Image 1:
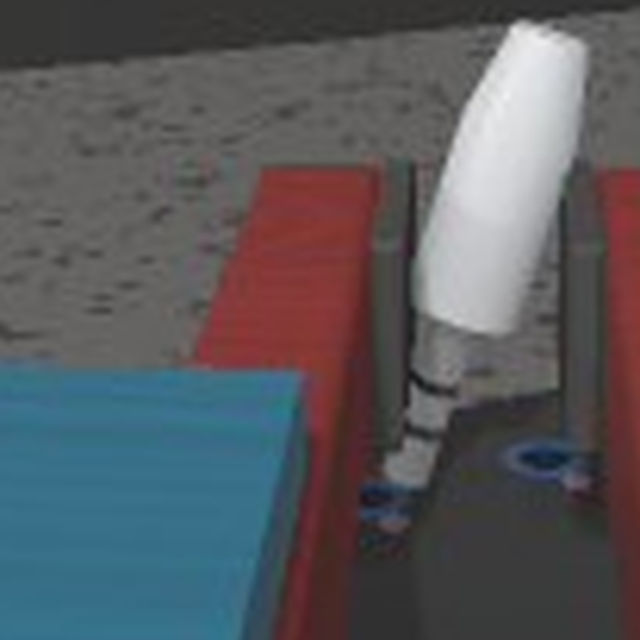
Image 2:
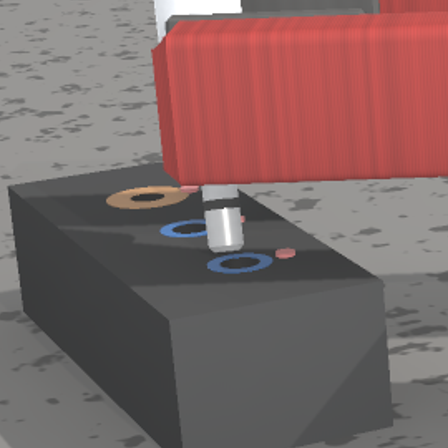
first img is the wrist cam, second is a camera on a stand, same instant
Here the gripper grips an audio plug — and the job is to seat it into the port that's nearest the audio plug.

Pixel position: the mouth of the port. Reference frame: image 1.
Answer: (366, 497)

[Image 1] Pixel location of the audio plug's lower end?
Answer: (402, 482)

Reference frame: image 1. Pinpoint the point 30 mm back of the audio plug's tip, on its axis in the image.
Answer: (529, 102)

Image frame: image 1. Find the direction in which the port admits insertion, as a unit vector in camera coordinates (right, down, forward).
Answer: [-0.01, 0.99, 0.17]

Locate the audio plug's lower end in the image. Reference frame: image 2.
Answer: (227, 251)

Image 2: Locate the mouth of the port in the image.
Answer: (239, 263)

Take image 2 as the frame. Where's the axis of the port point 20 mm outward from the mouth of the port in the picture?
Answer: (221, 65)

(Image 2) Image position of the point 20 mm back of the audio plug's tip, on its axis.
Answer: (203, 53)

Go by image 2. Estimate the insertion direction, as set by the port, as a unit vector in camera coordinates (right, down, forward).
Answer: [0.04, 0.94, 0.33]

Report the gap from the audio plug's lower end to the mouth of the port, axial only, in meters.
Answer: 0.001 m

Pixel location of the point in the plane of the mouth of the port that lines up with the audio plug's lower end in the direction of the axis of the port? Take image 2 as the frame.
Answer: (227, 256)

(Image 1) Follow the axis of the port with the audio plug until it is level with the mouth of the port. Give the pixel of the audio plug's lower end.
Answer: (402, 488)

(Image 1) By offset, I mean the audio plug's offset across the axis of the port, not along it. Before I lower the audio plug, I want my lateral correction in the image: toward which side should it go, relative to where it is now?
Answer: The left.

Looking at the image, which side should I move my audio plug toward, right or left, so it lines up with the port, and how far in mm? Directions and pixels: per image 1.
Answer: Left, 3 mm

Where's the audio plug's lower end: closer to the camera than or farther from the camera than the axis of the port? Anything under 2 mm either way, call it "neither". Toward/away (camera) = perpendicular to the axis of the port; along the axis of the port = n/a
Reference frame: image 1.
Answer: neither

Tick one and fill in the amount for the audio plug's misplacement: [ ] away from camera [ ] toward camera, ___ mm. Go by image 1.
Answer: Away from camera, 2 mm

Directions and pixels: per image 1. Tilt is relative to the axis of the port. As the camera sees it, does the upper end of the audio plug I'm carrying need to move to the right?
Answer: No

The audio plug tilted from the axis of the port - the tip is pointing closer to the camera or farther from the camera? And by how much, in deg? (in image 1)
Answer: Closer, 4 degrees

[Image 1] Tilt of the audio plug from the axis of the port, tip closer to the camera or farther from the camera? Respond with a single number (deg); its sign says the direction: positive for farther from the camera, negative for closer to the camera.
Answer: -4

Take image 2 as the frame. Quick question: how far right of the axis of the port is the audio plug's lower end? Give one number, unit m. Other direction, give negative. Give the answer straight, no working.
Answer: -0.001

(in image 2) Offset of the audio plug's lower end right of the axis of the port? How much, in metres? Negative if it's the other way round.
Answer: -0.001
